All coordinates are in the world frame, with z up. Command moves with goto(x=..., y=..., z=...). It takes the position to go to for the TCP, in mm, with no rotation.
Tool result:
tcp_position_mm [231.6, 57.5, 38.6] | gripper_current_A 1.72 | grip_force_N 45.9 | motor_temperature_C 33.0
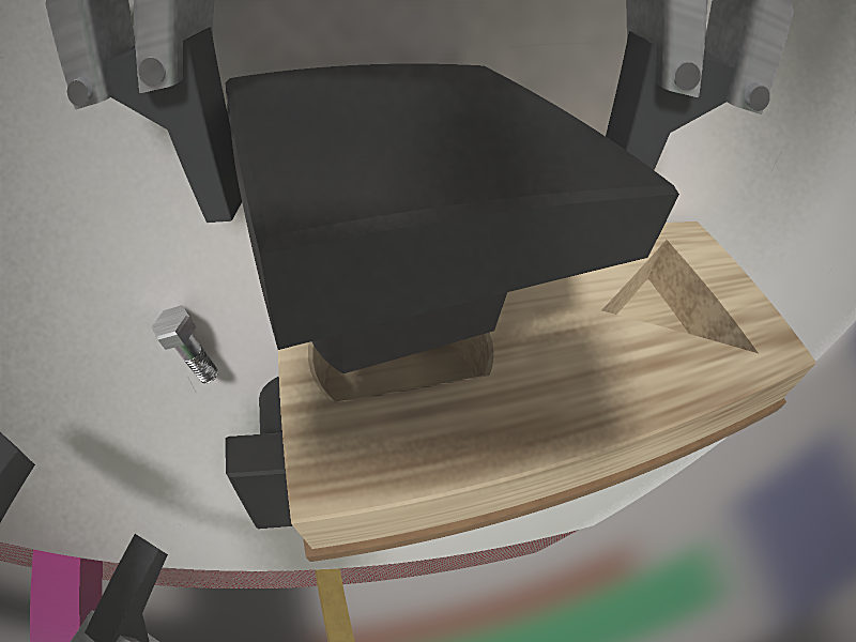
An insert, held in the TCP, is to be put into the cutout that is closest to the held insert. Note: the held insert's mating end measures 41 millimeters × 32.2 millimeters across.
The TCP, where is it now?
[231.6, 57.5, 38.6]

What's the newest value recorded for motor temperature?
33.0 C
